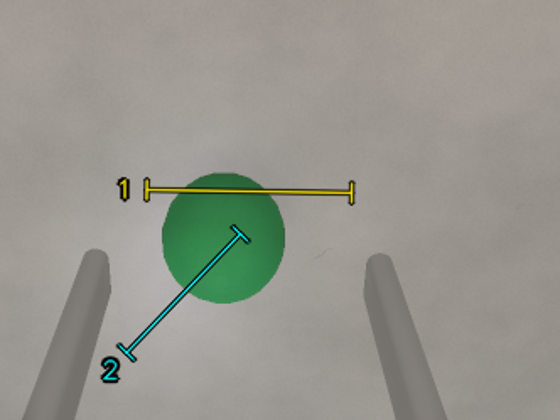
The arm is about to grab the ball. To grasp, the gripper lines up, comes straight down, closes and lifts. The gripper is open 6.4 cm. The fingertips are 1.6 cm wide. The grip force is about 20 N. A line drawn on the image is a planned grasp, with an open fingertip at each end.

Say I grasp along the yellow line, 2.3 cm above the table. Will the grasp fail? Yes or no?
Yes
